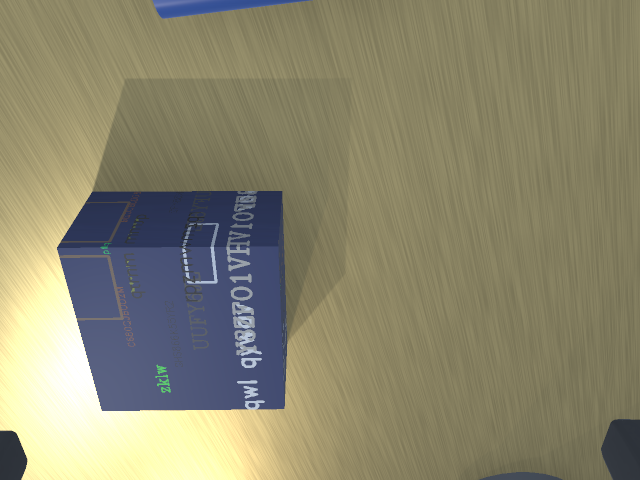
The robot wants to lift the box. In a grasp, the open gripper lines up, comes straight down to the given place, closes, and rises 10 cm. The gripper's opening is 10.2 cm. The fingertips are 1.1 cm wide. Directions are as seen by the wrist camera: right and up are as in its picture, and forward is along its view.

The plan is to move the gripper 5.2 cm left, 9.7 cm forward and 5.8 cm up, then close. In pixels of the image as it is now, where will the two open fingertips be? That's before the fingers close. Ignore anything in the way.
(10, 173) and (316, 169)

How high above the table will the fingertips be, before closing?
1.8 cm

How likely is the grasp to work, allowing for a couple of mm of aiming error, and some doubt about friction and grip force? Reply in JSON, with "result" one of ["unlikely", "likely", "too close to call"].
{"result": "unlikely"}
